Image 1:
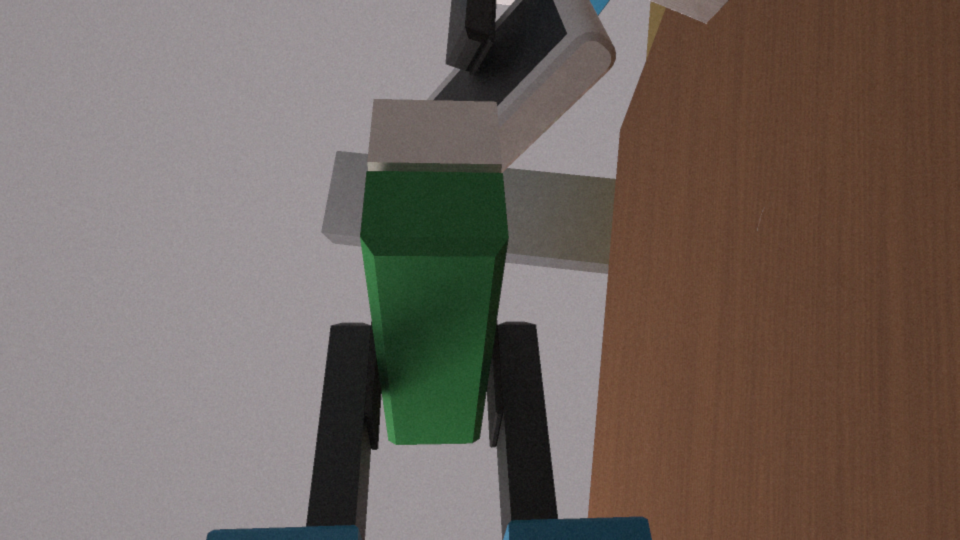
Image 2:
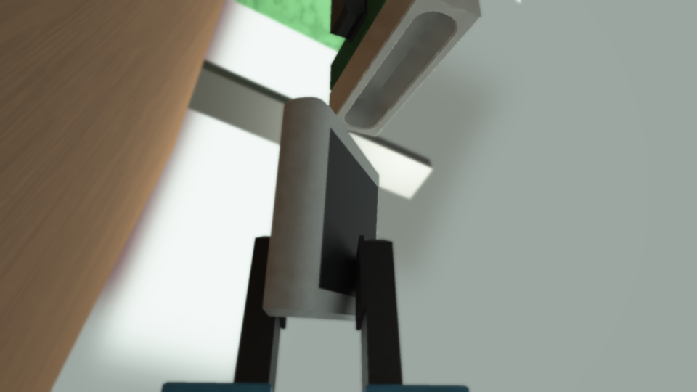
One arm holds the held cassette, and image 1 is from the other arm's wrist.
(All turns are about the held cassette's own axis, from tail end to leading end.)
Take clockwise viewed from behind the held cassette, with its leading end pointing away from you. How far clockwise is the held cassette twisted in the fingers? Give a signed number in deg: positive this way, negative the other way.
-20.0
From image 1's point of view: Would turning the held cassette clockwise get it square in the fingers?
no
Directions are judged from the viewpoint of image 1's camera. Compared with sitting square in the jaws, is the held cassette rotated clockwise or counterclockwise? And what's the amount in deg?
20.0 degrees clockwise
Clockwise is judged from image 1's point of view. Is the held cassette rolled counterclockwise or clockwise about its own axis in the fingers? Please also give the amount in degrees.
20.0 degrees clockwise
